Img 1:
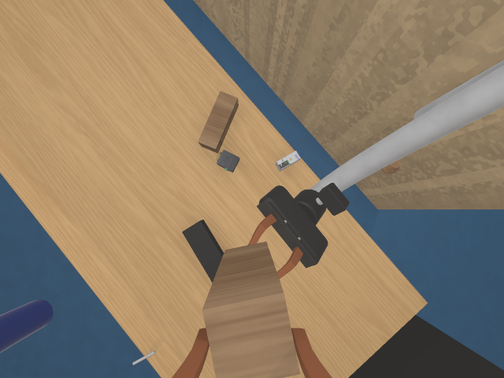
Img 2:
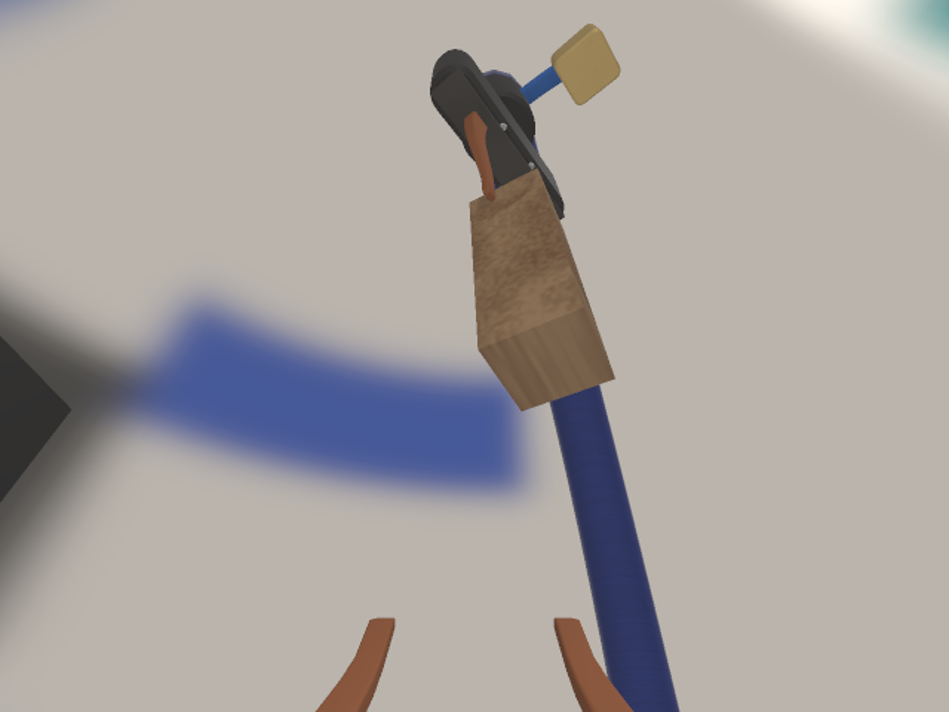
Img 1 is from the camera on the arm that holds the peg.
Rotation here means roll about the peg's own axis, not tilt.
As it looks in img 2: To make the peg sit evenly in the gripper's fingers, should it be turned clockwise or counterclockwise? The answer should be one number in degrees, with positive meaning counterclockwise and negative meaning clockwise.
11
